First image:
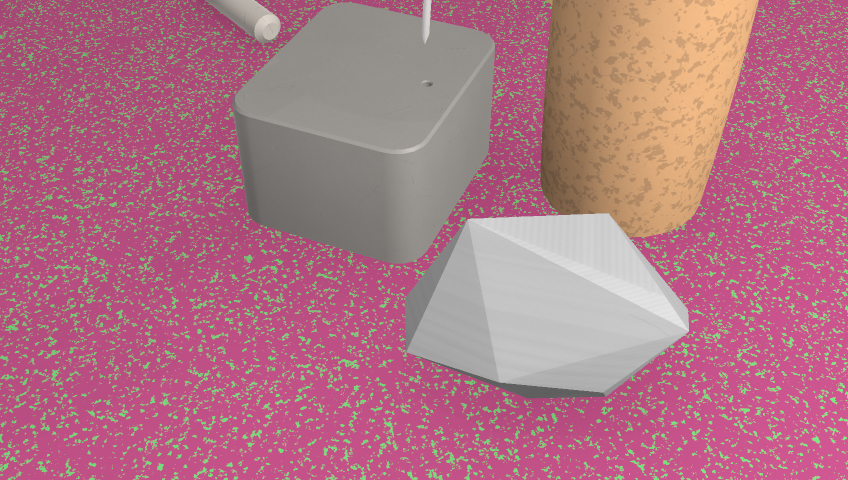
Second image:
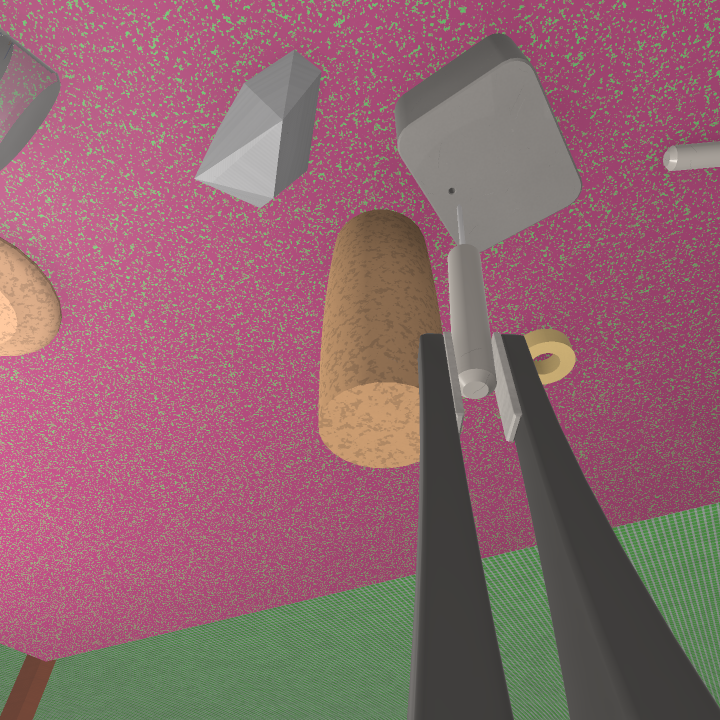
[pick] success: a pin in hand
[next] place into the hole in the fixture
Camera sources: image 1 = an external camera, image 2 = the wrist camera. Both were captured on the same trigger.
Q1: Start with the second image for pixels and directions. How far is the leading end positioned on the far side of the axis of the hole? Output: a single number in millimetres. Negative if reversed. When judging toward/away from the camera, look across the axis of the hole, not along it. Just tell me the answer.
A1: 0.4

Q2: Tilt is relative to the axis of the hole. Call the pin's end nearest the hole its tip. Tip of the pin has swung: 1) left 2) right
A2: 2

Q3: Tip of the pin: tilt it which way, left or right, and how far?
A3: 4.2° to the left

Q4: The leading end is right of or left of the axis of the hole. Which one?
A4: right

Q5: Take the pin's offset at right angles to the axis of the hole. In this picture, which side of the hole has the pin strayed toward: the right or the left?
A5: It has strayed toward the right.
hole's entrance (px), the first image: (427, 83)
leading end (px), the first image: (424, 43)
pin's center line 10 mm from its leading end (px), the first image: (427, 6)
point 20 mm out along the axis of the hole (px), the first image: (427, 9)
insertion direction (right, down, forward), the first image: [-0.01, 0.74, 0.67]
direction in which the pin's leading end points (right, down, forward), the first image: [-0.05, 0.70, 0.71]
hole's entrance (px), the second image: (452, 191)
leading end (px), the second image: (459, 204)
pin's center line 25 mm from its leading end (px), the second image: (462, 240)
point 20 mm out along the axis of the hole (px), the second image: (458, 217)
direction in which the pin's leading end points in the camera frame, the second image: [0.08, -0.67, 0.73]
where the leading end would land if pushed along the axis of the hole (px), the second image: (455, 191)
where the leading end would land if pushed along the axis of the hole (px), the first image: (424, 81)
